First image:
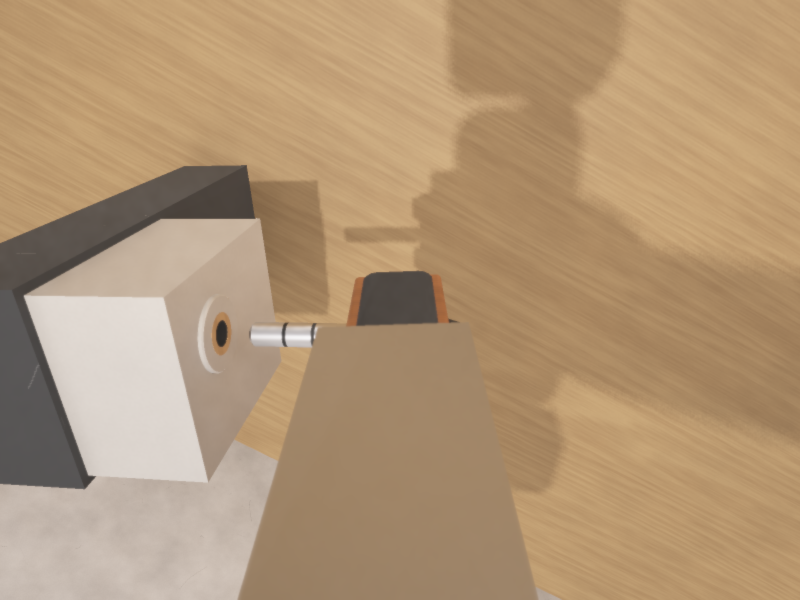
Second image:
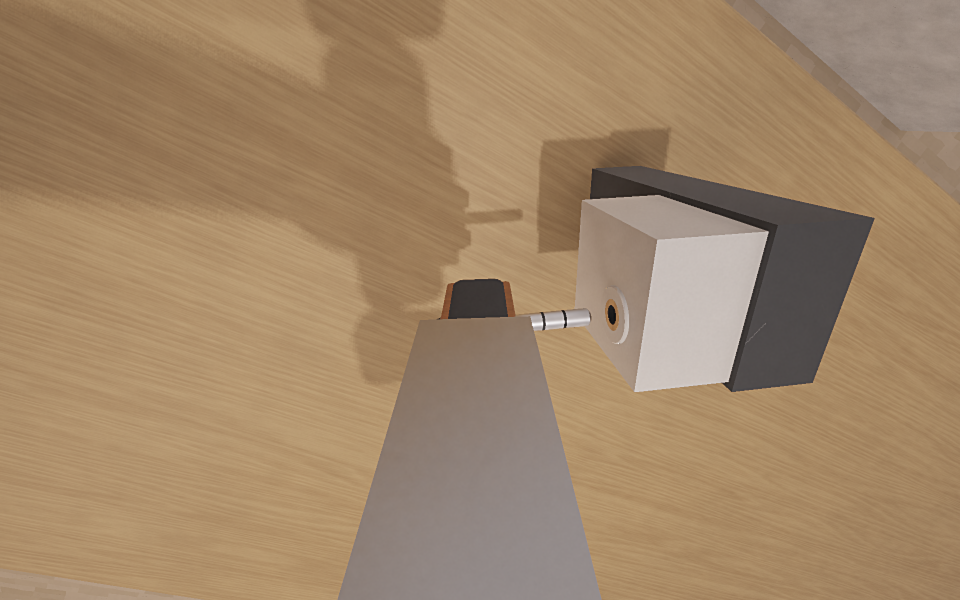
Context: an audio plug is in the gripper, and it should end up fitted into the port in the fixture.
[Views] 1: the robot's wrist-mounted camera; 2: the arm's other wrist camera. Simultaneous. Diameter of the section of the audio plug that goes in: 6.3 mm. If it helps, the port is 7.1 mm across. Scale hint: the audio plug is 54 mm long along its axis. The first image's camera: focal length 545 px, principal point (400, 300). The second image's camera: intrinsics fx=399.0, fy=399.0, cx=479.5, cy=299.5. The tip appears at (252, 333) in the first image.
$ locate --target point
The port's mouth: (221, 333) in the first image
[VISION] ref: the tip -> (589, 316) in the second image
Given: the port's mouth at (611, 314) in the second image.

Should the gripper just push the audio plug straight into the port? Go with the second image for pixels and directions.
Yes. It's lined up and straight, so slide it straight in.
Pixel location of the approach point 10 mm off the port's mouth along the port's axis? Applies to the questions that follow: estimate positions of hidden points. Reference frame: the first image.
(258, 334)
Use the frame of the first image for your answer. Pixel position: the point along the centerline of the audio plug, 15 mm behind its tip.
(308, 335)
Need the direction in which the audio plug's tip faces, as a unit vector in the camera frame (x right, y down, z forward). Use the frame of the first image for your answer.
[-0.99, -0.01, 0.13]
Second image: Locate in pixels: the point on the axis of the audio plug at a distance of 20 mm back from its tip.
(533, 322)
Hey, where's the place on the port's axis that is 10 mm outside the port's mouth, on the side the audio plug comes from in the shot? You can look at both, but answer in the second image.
(584, 317)
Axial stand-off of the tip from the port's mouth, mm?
8.3 mm
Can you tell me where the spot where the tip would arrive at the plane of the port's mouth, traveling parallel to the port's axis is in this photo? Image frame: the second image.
(611, 314)
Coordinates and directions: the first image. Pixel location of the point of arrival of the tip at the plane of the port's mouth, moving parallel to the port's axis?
(222, 333)
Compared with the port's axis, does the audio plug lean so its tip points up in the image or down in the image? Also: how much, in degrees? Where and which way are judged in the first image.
0°
